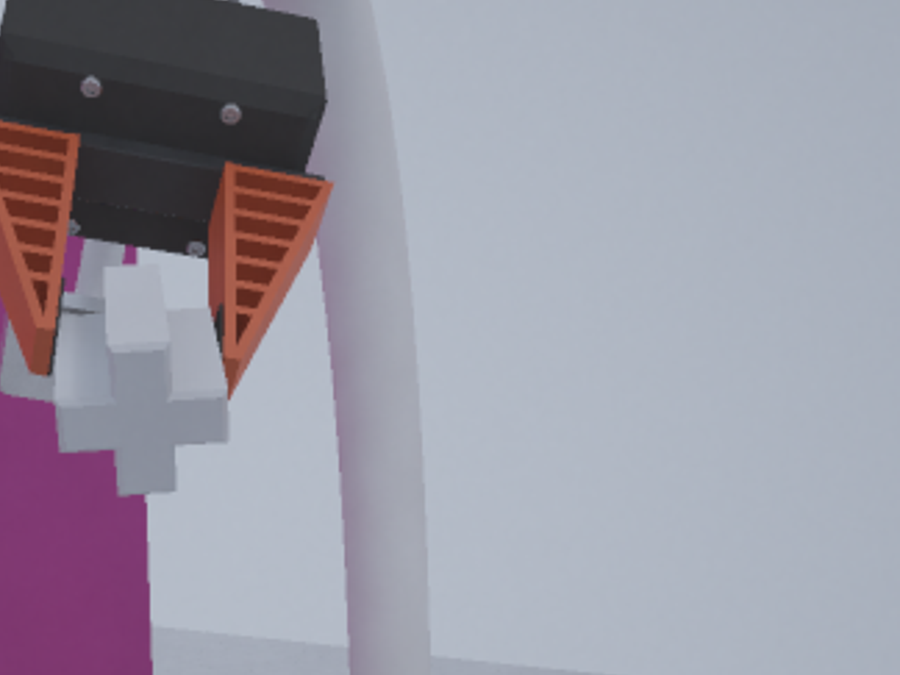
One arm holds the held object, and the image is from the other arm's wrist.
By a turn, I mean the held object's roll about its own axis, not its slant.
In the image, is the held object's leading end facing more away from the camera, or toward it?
toward
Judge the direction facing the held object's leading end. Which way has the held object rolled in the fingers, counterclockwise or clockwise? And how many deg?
counterclockwise, 13.0°
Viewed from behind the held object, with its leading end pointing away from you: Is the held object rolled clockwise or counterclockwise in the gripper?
clockwise
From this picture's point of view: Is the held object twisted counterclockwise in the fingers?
yes
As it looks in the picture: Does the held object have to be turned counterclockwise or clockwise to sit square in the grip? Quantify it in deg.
clockwise, 13.0°
